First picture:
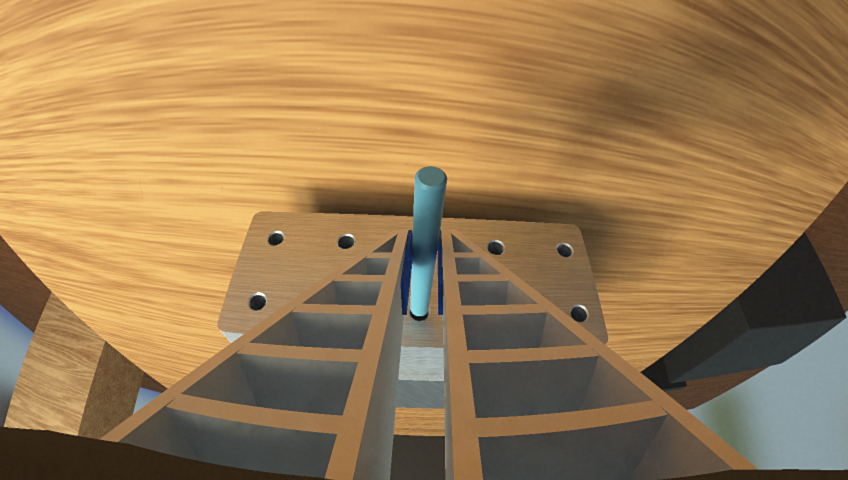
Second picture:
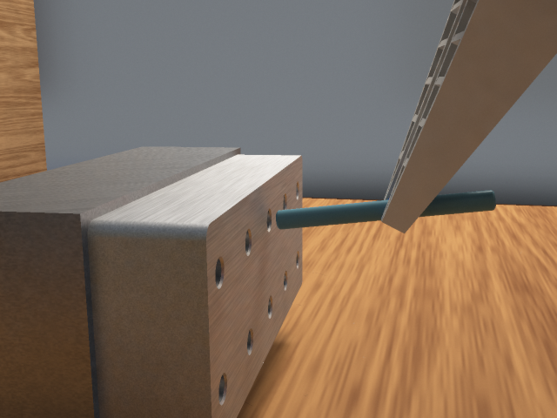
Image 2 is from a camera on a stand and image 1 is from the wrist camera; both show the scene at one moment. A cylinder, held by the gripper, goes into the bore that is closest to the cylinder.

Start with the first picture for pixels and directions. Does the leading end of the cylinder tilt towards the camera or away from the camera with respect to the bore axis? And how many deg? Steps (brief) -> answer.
If it were straight, the cylinder would be seen about 29° from end-on
It's seen about 22° from end-on
Its tail end leans 29 - 22 = 7° towards the camera, so its leading end points away from the camera
Answer: 7 degrees away

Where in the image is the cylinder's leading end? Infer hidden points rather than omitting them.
[419, 308]

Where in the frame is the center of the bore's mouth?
[419, 311]

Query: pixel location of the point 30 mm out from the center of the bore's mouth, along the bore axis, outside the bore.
[423, 264]

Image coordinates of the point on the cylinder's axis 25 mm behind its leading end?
[422, 277]

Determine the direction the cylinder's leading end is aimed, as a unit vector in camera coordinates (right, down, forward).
[-0.04, 0.52, 0.85]

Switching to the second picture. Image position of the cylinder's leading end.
[277, 220]

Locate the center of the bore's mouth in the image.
[269, 220]

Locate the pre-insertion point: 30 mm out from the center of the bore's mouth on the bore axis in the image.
[357, 223]

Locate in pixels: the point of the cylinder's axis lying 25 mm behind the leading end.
[350, 213]

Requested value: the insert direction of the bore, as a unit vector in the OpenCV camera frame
[-0.98, -0.03, 0.18]

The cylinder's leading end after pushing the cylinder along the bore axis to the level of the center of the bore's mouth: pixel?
[269, 219]

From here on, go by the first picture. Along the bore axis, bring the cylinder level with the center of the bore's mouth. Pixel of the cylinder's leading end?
[419, 312]
